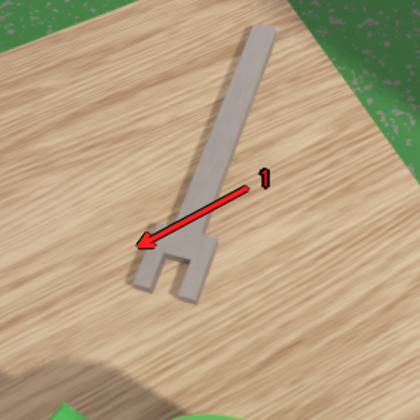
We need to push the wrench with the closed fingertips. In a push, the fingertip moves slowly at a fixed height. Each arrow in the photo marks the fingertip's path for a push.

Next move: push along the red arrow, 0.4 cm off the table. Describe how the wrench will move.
It slides, and turns clockwise by about 20° (seen from above).
